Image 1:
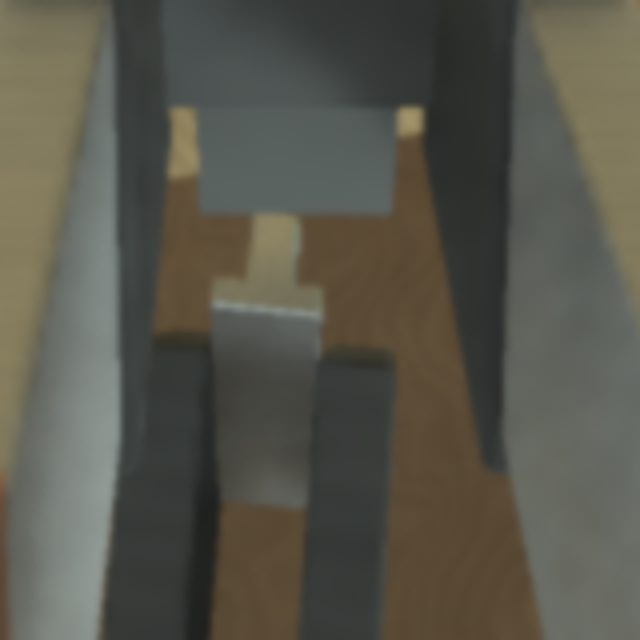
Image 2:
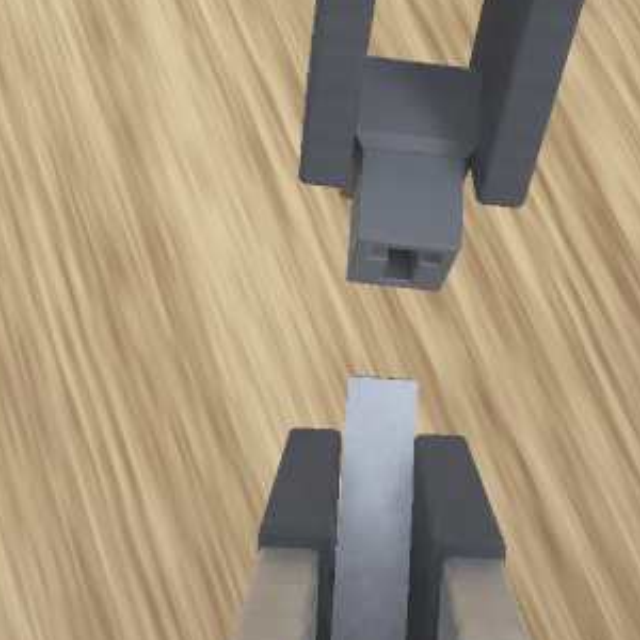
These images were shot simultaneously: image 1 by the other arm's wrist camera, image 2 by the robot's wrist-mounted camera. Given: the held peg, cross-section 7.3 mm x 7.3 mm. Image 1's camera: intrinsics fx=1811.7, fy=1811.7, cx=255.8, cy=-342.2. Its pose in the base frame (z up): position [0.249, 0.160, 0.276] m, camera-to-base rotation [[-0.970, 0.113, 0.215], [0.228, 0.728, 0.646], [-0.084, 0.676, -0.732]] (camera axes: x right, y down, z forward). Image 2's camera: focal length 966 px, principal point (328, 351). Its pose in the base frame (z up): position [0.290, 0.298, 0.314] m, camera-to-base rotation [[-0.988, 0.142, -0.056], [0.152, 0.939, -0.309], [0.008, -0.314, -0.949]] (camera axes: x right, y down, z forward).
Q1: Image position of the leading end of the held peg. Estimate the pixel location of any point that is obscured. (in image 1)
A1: (270, 260)
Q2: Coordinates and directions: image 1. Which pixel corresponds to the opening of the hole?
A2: (293, 138)
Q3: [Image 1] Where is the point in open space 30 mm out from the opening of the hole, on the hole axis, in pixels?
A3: (288, 388)
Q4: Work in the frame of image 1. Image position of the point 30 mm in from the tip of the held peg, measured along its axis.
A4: (270, 456)
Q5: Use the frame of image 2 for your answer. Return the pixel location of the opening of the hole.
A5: (401, 267)
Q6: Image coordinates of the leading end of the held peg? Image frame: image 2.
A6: (382, 386)
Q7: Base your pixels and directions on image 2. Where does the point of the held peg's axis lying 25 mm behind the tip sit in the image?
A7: (368, 624)
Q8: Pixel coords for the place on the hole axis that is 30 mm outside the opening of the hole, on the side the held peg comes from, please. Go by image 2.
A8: (388, 528)
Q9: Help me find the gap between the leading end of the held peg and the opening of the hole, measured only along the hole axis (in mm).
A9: 14.4 mm
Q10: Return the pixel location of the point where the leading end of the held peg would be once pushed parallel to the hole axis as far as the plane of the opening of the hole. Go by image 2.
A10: (388, 268)
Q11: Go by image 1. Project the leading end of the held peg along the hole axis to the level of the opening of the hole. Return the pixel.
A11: (271, 130)
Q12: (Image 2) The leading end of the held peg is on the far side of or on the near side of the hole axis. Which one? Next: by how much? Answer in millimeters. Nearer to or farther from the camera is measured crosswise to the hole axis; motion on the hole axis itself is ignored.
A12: Far side, 0.4 mm
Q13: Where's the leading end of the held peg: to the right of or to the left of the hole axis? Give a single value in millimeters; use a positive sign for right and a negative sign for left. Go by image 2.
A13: -1.4
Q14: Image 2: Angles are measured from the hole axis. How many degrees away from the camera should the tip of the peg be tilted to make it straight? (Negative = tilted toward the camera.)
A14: 3.1°
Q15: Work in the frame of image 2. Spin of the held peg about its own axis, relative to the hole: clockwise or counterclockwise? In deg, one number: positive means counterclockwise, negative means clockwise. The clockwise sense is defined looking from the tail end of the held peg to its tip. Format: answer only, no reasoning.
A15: 6.3
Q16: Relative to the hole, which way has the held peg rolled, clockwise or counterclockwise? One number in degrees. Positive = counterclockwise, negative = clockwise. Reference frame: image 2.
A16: 6.3
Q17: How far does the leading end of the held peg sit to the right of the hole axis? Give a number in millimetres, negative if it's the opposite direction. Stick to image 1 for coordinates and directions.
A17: -1.3
